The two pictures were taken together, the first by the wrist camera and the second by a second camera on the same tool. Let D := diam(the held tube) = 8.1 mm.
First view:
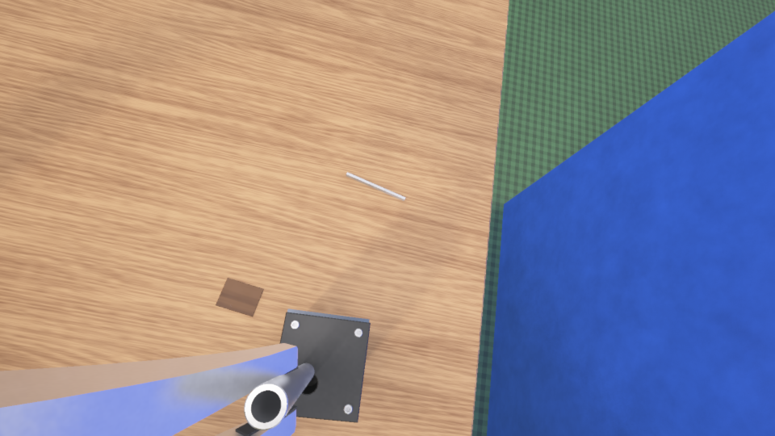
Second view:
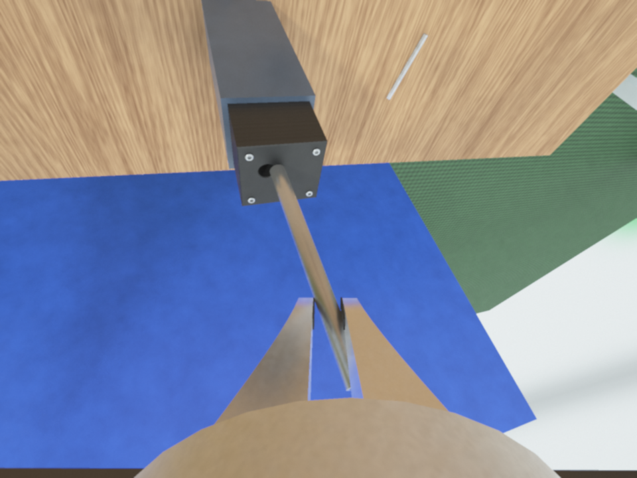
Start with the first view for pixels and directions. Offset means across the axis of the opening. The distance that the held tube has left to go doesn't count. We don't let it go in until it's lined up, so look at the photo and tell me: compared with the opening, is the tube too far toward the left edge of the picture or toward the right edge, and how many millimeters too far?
Toward the left edge, 1 mm
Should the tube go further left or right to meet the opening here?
right
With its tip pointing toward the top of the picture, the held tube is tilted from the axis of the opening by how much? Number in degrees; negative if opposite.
-2.5
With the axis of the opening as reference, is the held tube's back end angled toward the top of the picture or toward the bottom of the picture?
Up
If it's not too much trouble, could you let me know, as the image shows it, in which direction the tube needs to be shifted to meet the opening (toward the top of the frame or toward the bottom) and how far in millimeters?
Toward the bottom of the frame, 5 mm
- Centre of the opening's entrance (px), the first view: (307, 383)
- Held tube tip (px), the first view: (305, 372)
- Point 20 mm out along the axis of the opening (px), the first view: (305, 390)
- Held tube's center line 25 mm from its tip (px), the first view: (301, 376)
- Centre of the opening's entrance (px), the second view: (267, 171)
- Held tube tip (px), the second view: (277, 170)
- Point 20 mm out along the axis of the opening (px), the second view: (274, 199)
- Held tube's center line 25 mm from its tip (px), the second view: (290, 205)
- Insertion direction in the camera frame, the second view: [-0.28, -0.81, 0.52]
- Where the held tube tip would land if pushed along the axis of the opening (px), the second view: (276, 167)
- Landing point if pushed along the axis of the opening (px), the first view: (305, 371)
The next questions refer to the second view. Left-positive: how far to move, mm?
5 mm
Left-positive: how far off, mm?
-5 mm
